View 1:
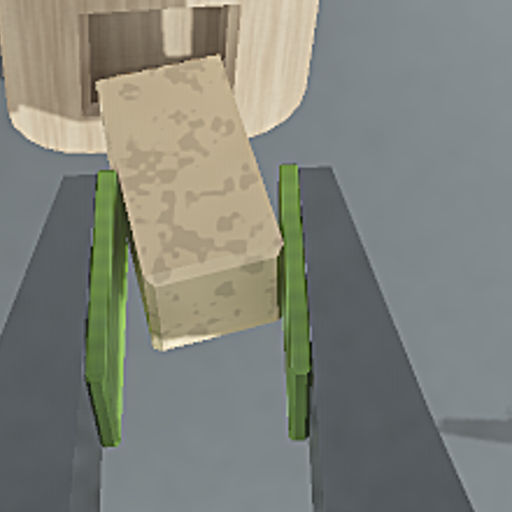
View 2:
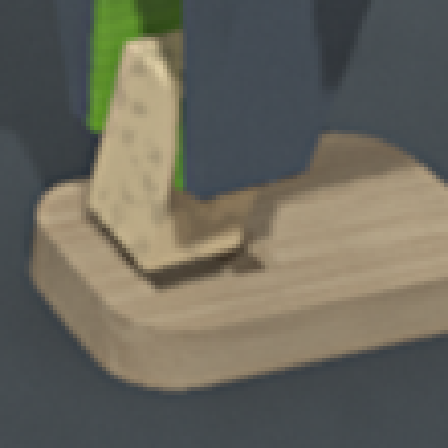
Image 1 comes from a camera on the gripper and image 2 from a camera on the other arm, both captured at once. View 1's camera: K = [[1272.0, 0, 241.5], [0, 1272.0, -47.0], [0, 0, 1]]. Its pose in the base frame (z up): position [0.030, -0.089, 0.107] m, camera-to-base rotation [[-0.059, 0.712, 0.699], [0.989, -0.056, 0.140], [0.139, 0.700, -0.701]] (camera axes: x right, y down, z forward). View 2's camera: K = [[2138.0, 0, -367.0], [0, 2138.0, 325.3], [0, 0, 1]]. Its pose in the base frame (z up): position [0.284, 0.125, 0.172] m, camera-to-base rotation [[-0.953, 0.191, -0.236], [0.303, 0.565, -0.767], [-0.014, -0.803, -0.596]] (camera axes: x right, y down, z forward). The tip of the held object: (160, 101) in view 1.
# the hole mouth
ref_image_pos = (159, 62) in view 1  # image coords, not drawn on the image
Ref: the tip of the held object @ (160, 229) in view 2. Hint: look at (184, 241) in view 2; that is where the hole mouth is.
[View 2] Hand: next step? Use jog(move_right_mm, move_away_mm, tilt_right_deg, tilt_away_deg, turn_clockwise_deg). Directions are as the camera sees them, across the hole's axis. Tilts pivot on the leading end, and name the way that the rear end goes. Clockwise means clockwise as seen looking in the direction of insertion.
jog(3.3, 2.2, -5, 5, 5)
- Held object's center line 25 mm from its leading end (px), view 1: (212, 281)
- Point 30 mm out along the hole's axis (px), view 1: (186, 288)
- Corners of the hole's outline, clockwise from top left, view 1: (88, 20), (230, 11), (223, 101), (91, 110)
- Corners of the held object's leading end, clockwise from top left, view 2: (95, 211), (175, 191), (227, 248), (145, 269)
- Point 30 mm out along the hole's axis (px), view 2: (217, 43)
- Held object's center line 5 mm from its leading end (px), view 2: (168, 200)
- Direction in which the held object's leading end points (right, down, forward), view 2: [-0.04, 0.73, 0.68]
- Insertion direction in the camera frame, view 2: [0.01, 0.80, 0.60]
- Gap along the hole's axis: 2.7 mm
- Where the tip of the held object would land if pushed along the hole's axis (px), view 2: (158, 246)
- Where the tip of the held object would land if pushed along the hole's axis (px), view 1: (158, 84)
